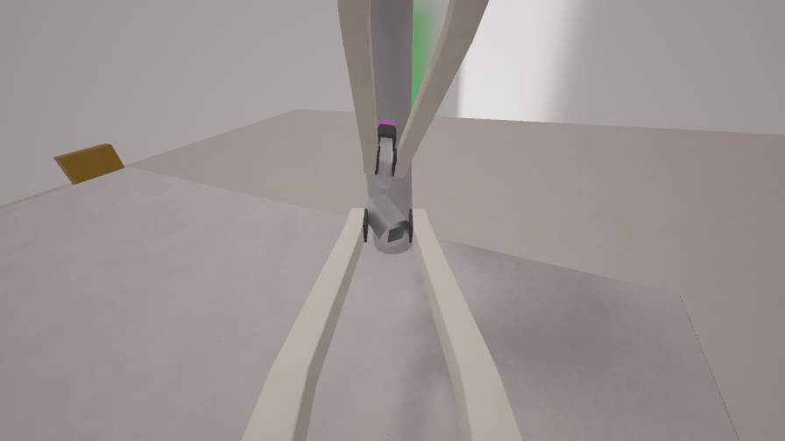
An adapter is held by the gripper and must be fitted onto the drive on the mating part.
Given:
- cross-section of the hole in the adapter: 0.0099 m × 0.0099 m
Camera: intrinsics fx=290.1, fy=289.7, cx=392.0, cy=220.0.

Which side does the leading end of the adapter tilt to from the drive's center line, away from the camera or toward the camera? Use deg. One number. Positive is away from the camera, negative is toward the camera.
-2
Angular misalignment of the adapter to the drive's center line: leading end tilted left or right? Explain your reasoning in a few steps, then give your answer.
Leading end at (376, 207)
20 mm back along its center line: (392, 229)
If it were straight, that would be at (374, 230)
The difference has a component of 17.8 px right
At about 1.84 px/mm, that's 17.8 / 1.84 = 9.7 mm
Its rear end leans asin(9.7 / 20) = 29° that way, so its leading end points left
Answer: left
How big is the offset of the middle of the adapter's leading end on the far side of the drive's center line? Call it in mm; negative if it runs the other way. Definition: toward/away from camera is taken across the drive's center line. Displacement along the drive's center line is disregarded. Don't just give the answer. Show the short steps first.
Leading end at (376, 207), drive at (383, 182)
Gap along the axis ≈ 23.1 mm
Pushed straight on, it lands at (377, 186)
Its miss has a component of 4.1 px away from the camera
Scale that way ≈ 1.3 px/mm
Offset = 4.1 / 1.3 = 3.2 mm
Answer: 3.2
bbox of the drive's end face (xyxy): [375, 175, 392, 189]
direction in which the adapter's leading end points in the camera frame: [-0.48, -0.62, 0.62]
